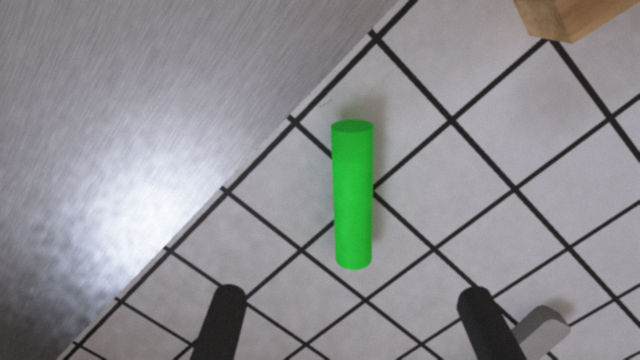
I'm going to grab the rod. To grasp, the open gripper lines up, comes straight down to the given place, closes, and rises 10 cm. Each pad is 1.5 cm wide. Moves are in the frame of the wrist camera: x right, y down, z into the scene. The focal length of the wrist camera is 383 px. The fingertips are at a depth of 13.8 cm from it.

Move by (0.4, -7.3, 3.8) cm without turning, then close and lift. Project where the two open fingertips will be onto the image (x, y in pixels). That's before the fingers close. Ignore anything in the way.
(272, 112) and (435, 112)

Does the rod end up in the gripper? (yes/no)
no
